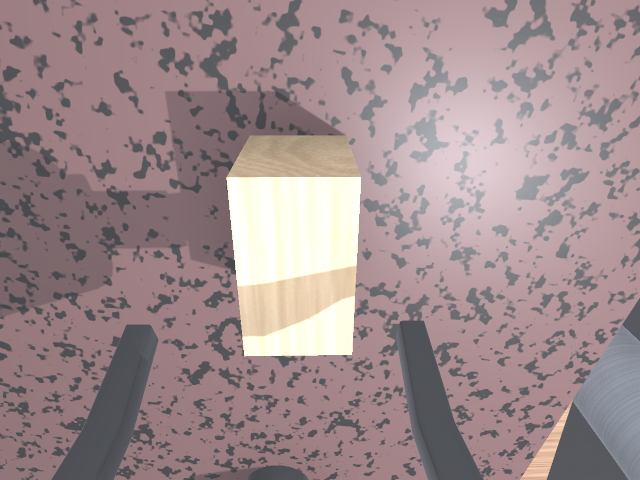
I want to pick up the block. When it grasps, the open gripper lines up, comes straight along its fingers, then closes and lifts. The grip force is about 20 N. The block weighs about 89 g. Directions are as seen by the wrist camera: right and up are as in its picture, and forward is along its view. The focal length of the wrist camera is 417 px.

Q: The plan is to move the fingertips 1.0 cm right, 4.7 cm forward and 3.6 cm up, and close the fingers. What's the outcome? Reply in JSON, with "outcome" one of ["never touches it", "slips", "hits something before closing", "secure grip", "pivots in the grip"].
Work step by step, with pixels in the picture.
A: Open fingertips: (225, 218) and (400, 217)
Their height above the table: 1.8 cm
Way in: clear.
The fingers overlap it by 4.1 cm from their tips.
Width at the pads: 3.9 cm
Once gripped, the pads press on it head-on.
Weight: about 89 g
Center of mass: (298, 239)
The pads can hold that.
Answer: {"outcome": "secure grip"}

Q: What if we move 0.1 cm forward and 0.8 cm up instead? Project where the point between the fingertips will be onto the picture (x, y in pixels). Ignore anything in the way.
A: (277, 303)

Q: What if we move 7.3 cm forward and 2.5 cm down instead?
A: (293, 351)

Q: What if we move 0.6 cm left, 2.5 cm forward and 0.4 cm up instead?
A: (266, 305)

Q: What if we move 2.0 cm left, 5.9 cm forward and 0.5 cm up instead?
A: (244, 290)

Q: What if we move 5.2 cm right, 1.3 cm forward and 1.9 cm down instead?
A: (442, 381)

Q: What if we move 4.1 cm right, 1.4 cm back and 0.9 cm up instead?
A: (427, 310)

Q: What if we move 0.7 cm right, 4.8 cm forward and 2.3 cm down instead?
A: (305, 362)

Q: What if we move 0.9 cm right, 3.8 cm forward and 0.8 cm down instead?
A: (311, 330)
